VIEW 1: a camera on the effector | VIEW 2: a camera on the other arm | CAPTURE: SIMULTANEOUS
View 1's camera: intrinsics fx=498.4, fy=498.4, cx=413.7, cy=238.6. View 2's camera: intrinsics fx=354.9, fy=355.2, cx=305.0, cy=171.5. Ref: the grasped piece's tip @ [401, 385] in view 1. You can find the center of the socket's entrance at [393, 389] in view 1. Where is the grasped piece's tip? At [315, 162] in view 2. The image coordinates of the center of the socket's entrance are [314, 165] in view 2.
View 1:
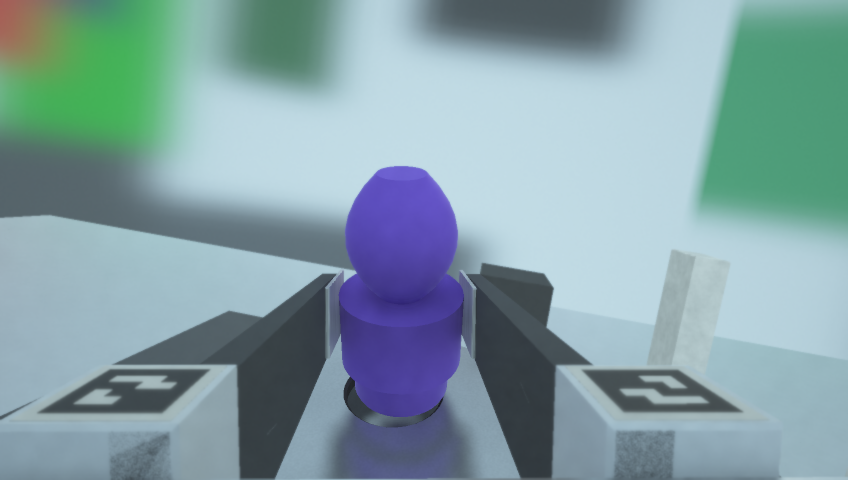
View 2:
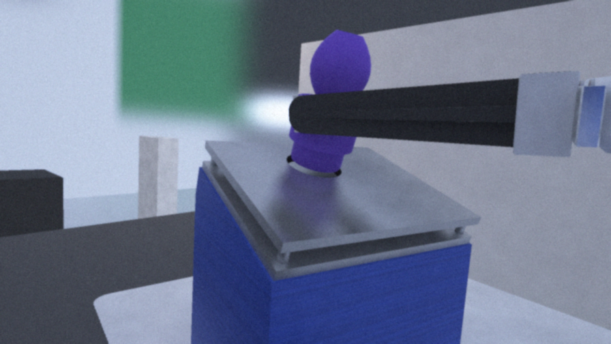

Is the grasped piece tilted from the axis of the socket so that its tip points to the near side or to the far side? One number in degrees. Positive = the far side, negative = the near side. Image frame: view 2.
0.0
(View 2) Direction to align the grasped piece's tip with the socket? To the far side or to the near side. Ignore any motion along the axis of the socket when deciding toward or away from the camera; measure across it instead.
near side
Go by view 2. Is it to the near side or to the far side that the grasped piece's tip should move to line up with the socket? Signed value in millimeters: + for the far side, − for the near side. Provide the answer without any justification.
-2.6
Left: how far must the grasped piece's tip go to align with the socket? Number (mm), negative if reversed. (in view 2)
+0.3
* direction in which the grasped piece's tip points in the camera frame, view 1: [-0.01, 0.91, 0.40]
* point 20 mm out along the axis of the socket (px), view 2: [322, 134]
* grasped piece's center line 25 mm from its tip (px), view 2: [325, 123]
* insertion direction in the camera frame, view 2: [-0.23, 0.90, 0.37]
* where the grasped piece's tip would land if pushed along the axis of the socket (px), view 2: [314, 163]
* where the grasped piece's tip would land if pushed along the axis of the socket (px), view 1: [401, 388]
